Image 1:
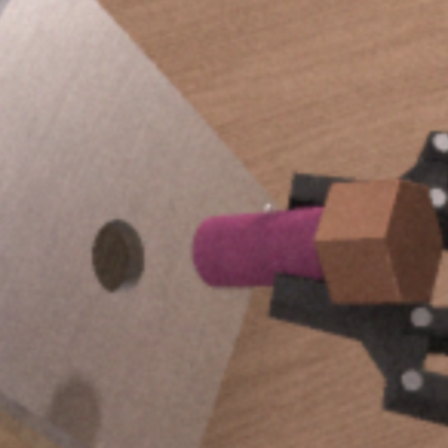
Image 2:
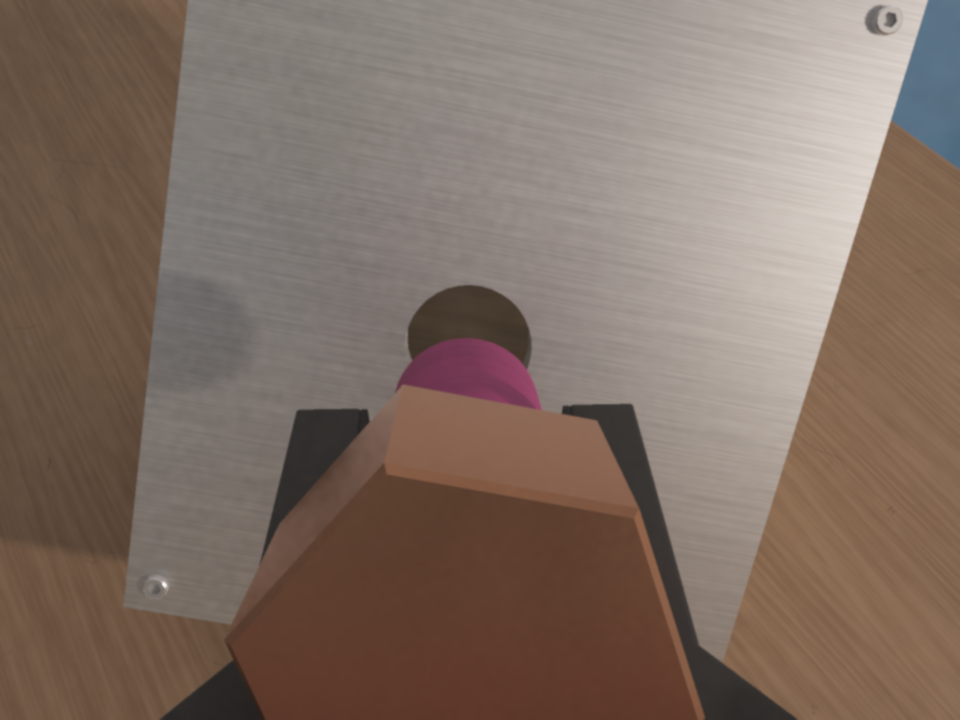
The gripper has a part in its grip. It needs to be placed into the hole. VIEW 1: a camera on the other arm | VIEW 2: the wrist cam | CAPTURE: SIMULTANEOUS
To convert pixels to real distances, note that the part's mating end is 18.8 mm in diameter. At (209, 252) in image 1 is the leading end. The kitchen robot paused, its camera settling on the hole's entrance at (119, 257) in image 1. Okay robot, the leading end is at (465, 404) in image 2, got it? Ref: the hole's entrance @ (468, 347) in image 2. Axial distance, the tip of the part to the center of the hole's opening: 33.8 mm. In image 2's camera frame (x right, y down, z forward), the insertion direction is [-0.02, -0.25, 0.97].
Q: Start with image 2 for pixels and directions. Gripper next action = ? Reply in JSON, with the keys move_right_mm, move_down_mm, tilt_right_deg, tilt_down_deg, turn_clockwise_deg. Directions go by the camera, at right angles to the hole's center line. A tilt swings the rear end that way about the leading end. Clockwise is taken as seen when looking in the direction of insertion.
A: {"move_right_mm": 0.6, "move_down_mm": 0.8, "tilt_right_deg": 0, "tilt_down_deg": 0, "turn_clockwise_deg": 0}
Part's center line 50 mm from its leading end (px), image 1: (379, 243)
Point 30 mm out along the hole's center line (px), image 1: (200, 252)
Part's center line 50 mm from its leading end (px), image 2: (468, 606)
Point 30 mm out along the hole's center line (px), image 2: (470, 401)
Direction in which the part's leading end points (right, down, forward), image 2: [-0.02, -0.25, 0.97]
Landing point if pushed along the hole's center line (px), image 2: (464, 343)
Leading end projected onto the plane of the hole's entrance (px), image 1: (116, 258)

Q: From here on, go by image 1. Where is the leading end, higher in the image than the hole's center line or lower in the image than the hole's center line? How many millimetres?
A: Lower, 0.3 mm
